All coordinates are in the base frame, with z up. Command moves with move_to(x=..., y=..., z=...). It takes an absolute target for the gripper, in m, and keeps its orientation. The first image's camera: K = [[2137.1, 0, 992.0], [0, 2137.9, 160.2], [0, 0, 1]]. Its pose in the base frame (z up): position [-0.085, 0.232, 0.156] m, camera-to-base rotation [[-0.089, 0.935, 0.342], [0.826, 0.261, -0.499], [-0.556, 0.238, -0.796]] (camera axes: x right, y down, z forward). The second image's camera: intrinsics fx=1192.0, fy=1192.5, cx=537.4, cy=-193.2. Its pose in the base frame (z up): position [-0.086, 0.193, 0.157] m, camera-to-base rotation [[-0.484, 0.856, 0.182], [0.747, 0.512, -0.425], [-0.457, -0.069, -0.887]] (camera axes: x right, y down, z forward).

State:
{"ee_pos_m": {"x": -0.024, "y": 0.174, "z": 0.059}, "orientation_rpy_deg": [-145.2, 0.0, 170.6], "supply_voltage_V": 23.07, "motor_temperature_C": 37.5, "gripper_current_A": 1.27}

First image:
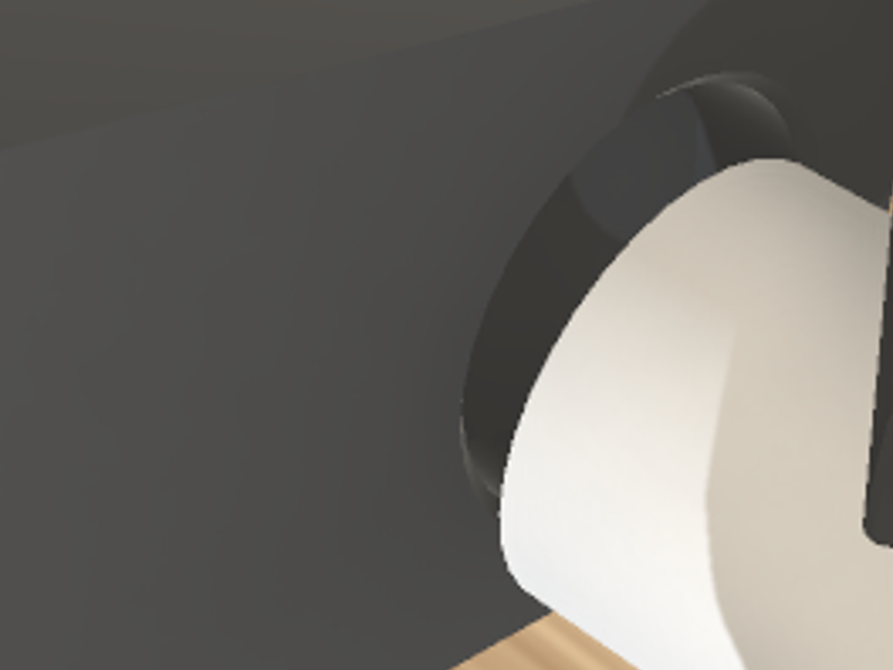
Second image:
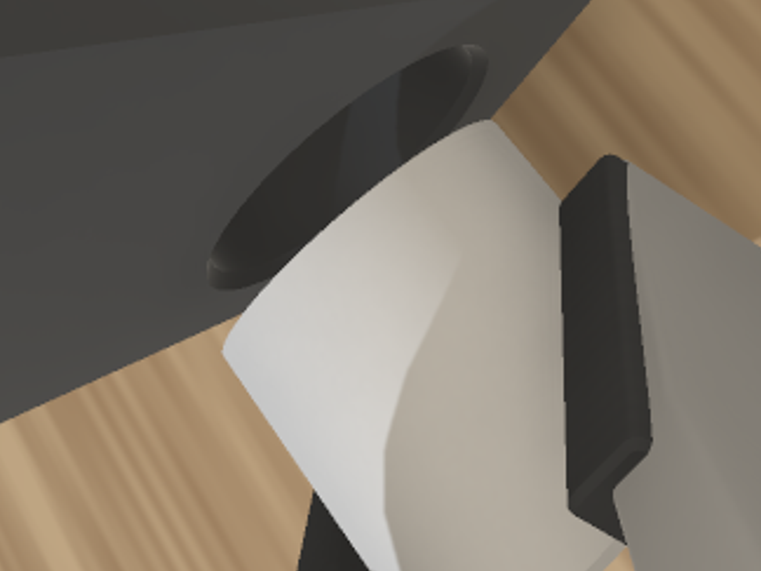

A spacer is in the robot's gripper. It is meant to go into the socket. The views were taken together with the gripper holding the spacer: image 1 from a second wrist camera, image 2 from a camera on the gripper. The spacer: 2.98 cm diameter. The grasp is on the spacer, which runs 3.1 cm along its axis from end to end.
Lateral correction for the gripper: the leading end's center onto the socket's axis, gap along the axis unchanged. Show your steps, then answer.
Now at {"x": -0.024, "y": 0.174, "z": 0.059}
Move by {"x": 0.000, "y": 0.000, "z": -0.005}
x: -0.024 + 0.000 = -0.024
y: 0.174 + 0.000 = 0.174
z: 0.059 - 0.005 = 0.054
=> move_to(x=-0.024, y=0.174, z=0.054)
